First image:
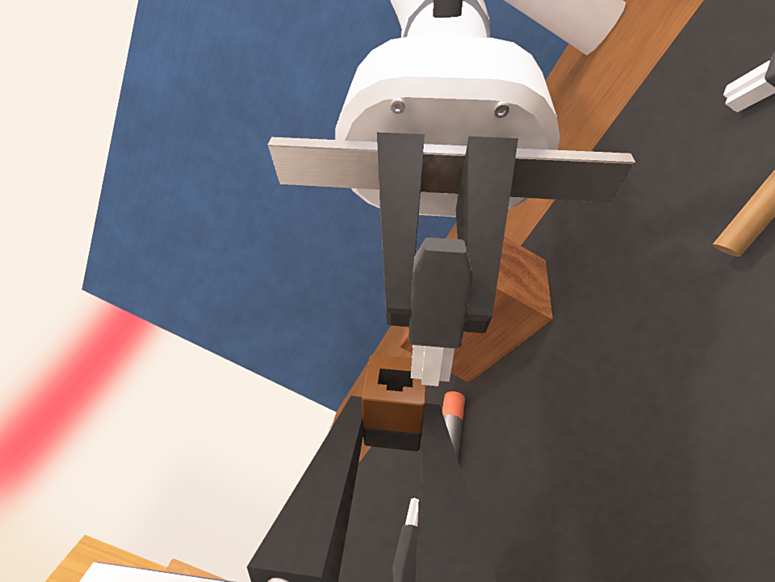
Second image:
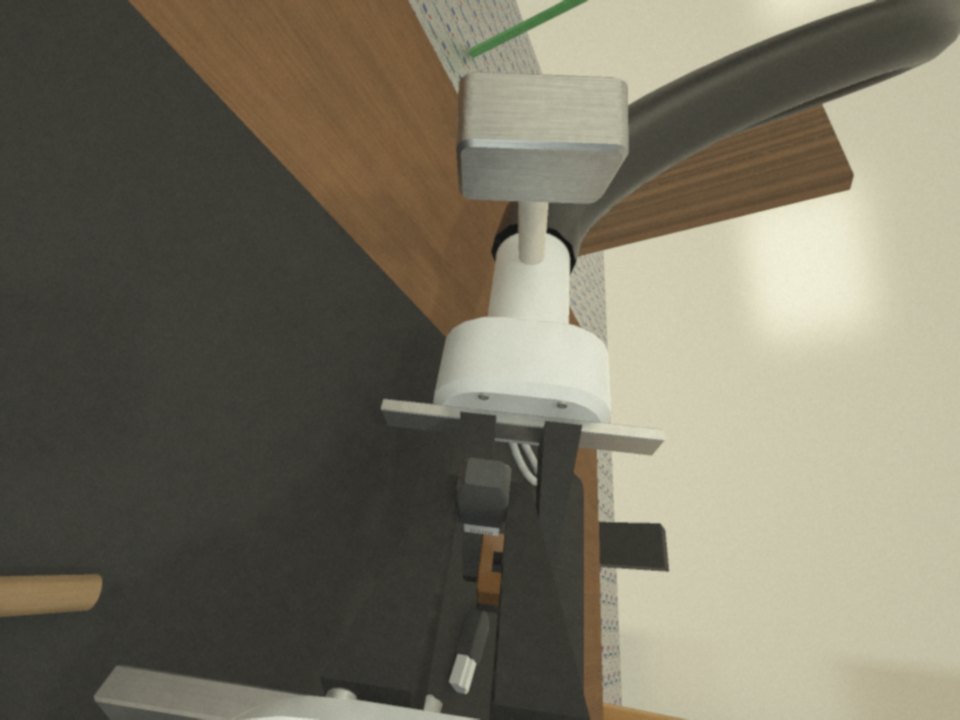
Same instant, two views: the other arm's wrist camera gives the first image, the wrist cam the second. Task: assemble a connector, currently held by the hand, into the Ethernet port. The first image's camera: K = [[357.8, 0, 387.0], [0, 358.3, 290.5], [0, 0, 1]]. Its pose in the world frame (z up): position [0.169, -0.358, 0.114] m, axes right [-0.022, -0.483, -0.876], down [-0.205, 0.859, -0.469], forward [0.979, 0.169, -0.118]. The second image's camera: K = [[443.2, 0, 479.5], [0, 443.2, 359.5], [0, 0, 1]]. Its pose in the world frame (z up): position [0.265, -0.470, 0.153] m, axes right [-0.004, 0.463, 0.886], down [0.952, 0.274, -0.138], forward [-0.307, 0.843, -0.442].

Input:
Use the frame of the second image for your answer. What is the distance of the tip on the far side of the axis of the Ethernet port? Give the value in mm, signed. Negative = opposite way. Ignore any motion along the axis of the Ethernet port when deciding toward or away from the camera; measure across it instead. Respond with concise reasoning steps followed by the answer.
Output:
The second image: tip at (482, 524), Ethernet port at (509, 563)
The first image: tip at (429, 372), Ethernet port at (395, 377)
Let g be the gap along the axis, d the offset away from the second image's camera, and s the offset to the right in the second image
s ≈ -11.0 mm
In the second image it looks 10.0 mm out along the axis: 0.3 g + 0.95 d + 0.1 s = 10.0
In the first image it looks 2.1 mm out along the axis: 0.65 g - 0.76 d + 0.05 s = 2.1
Solving: g = 13.0 mm, d = 7.6 mm
So: 7.6
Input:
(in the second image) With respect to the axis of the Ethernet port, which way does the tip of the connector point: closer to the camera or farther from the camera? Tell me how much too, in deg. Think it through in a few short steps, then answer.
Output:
Tip at (482, 524)
30 mm back along its center line: (483, 491)
If it were straight, that would be at (484, 485)
The difference has a component of 6.0 px closer to the camera
At about 3.15 px/mm, that's 6.0 / 3.15 = 1.9 mm
Its rear end leans asin(1.9 / 30) = 4° that way, so its tip points farther from the camera
So: Farther, 4°
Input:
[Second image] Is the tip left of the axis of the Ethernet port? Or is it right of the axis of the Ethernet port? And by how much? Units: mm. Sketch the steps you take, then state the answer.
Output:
Tip at (482, 524), Ethernet port at (509, 563)
Gap along the axis ≈ 12.8 mm
Pushed straight in, it lands at (481, 537)
Its miss has a component of 30.3 px left
Scale that way ≈ 2.76 px/mm
Offset = 30.3 / 2.76 = 11.0 mm
So: Left, 11.0 mm
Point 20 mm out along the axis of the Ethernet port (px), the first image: (397, 335)
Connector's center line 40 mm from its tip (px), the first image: (443, 256)
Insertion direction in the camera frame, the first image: [-0.02, 0.81, 0.58]
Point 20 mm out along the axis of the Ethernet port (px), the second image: (513, 543)
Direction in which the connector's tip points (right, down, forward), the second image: [-0.01, 0.62, 0.79]
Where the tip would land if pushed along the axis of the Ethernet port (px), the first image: (426, 398)
